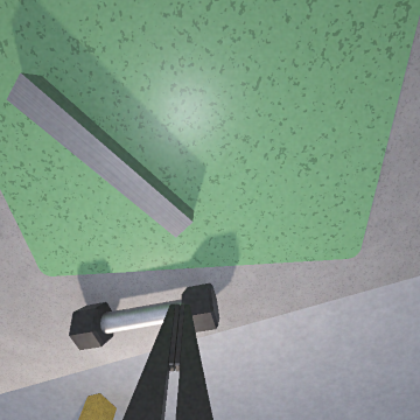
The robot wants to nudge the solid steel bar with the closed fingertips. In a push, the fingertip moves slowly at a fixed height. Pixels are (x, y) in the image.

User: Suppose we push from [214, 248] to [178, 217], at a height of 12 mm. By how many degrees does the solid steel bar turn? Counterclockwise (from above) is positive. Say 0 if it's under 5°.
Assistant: 0
